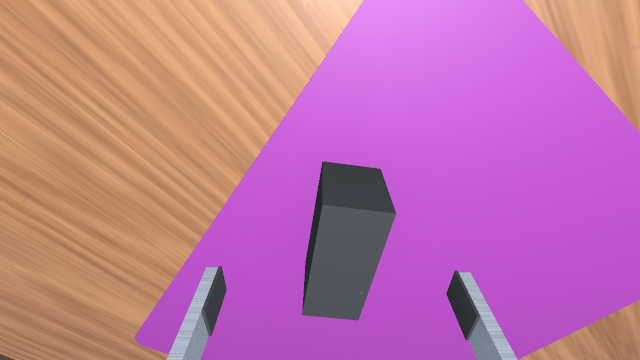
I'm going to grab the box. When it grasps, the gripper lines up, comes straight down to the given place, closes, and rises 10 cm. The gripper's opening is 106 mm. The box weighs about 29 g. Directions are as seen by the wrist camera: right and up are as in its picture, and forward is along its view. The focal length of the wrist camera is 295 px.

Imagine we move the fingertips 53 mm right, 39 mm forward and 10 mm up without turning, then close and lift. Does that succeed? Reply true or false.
false

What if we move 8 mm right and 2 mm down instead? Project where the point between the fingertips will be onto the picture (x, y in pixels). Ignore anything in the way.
(354, 283)

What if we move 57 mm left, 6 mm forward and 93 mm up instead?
(221, 86)

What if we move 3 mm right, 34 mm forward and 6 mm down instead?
(339, 269)

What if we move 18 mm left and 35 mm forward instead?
(303, 259)
